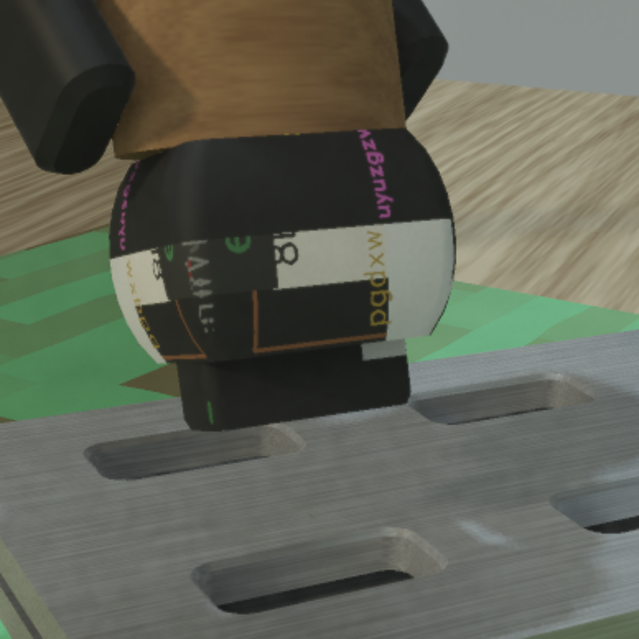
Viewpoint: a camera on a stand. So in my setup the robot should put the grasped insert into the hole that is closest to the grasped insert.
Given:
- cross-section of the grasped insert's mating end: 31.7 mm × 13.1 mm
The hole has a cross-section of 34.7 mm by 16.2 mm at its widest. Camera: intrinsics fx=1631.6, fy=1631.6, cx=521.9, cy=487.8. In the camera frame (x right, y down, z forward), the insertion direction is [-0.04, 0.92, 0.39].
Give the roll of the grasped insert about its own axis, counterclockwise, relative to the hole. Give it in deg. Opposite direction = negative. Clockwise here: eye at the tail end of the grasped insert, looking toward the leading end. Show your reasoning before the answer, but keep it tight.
Across its leading end, its midline runs from x=200, y=431 to x=394, y=402
Matched to the hole, that would run from x=201, y=431 to x=394, y=402
So it's rolled about 1° clockwise
Final answer: -1
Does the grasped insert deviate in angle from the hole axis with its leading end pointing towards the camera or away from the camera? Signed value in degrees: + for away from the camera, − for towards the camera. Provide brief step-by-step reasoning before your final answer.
If it were straight, the grasped insert would be seen about 69° from end-on
It's seen about 86° from end-on
Its tail end leans 86 - 69 = 17° away from the camera, so its leading end points towards the camera
Final answer: -17
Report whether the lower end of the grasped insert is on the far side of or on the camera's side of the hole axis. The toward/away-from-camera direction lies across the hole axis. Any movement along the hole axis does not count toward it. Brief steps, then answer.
Leading end at x=300, y=416, hole at x=321, y=568
Gap along the axis ≈ 22.2 mm
Pushed straight in, it lands at x=302, y=554
Its miss has a component of 13.5 px away from the camera
Scale that way ≈ 2.93 px/mm
Offset = 13.5 / 2.93 = 4.6 mm
Final answer: Far side
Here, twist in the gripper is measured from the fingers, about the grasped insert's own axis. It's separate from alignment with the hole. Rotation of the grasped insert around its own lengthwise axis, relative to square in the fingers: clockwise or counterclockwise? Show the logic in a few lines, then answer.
Across its leading end, its midline runs from x=200, y=431 to x=394, y=402
Square in the fingers, that would run from x=210, y=431 to x=383, y=402
So it's rolled about 13° clockwise
Final answer: Clockwise
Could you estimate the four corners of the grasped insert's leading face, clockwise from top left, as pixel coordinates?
x=187, y=429, x=377, y=402, x=412, y=403, x=215, y=432
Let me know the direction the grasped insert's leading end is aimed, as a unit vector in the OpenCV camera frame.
[0.11, 0.99, 0.13]
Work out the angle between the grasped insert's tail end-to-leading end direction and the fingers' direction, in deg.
32°
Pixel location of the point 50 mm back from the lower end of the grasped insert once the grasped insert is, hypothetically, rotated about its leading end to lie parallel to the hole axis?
x=295, y=63
